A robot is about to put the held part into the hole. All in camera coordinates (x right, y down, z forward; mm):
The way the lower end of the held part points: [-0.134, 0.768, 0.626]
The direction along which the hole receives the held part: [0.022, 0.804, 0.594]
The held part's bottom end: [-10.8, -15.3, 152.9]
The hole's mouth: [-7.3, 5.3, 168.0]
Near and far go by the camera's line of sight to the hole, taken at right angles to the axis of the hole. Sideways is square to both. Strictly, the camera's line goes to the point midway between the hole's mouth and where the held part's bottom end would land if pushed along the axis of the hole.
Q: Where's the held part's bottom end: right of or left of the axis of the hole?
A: Left
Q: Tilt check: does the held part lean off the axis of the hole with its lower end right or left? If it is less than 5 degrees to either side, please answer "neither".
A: Left
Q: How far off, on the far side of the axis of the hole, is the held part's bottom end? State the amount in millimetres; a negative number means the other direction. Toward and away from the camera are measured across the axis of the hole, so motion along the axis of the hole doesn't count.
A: 0
